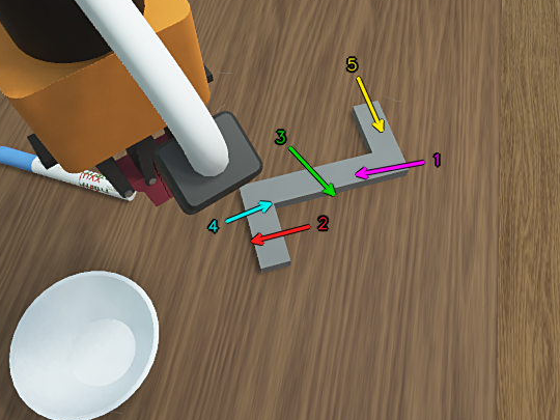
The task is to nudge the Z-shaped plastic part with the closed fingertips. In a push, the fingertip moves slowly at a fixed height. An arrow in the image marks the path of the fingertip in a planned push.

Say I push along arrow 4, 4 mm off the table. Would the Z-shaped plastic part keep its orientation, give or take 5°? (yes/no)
yes

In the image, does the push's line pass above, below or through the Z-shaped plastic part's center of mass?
Through it

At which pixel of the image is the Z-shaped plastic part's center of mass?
(324, 180)

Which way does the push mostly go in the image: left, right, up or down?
right
